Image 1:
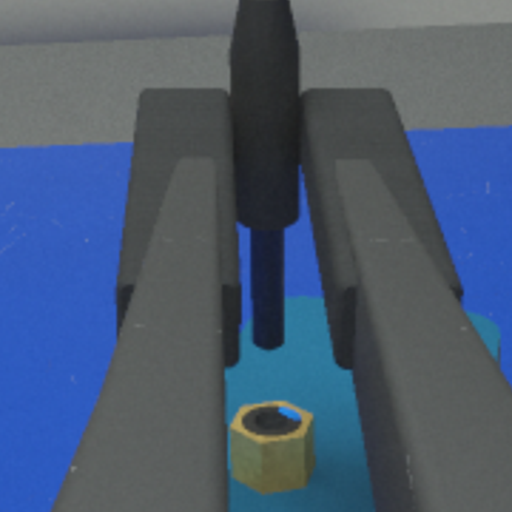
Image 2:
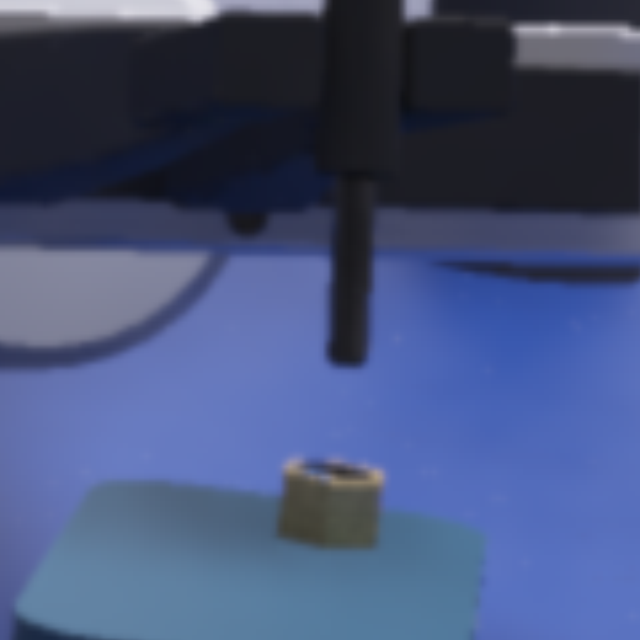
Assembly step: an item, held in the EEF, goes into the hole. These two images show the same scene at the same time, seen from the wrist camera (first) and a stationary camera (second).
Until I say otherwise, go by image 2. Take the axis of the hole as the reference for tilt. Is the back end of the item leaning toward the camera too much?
No

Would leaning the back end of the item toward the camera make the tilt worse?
No

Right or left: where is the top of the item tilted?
left

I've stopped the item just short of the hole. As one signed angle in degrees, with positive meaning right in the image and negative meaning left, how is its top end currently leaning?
-4°

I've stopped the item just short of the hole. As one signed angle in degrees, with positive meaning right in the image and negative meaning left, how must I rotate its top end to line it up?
4°
